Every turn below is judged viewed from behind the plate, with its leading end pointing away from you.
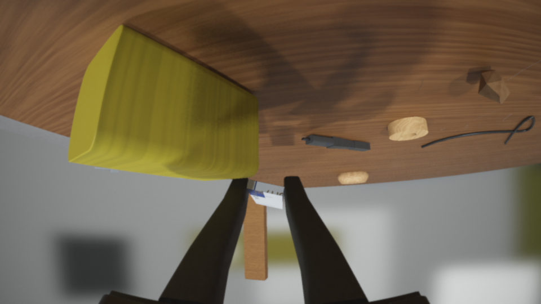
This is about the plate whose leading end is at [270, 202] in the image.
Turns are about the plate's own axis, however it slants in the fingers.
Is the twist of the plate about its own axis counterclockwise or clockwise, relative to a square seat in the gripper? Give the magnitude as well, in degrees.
13 degrees clockwise
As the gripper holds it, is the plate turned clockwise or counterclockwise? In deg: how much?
13 degrees clockwise
